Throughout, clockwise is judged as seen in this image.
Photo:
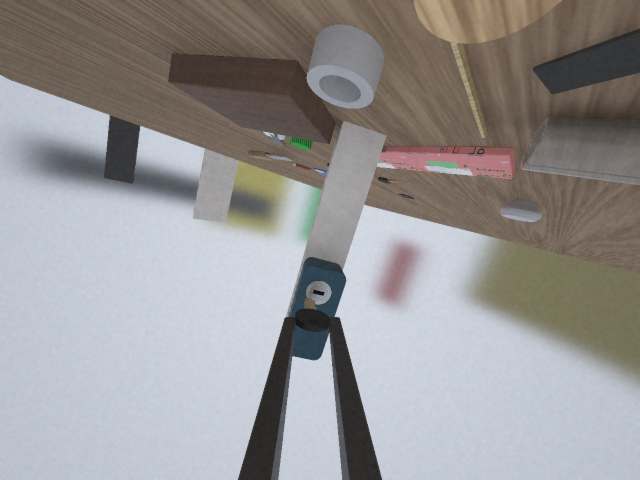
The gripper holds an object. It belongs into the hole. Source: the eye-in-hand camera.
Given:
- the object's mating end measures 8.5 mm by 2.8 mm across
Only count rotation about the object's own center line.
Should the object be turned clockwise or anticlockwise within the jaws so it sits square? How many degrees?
Anticlockwise, 10°
